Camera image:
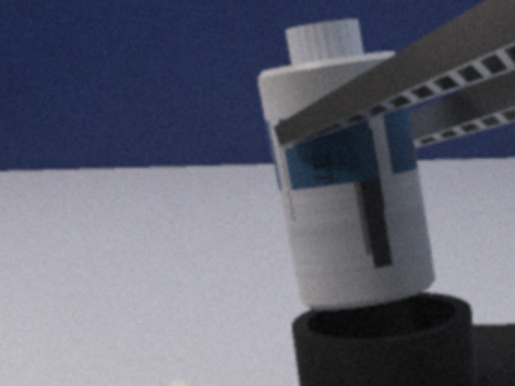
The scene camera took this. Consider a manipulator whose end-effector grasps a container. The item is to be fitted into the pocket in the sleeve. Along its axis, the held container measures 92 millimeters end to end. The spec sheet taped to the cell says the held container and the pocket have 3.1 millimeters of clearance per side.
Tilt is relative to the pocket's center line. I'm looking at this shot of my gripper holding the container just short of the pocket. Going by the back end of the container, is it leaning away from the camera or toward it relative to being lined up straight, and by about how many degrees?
Away from the camera, 6°
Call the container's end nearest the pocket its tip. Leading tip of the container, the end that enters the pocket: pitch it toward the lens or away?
Away
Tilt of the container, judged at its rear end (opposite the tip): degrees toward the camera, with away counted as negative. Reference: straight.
-6°
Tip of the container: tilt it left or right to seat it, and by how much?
Left by 4°
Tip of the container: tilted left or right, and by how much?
Right by 4°
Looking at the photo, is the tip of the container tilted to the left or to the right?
To the right.
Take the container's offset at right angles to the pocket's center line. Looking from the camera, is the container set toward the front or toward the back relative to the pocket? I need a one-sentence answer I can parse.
It is set toward the front.
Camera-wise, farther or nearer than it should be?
Nearer
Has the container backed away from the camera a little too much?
No
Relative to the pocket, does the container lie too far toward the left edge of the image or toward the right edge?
It lies too far toward the left edge.
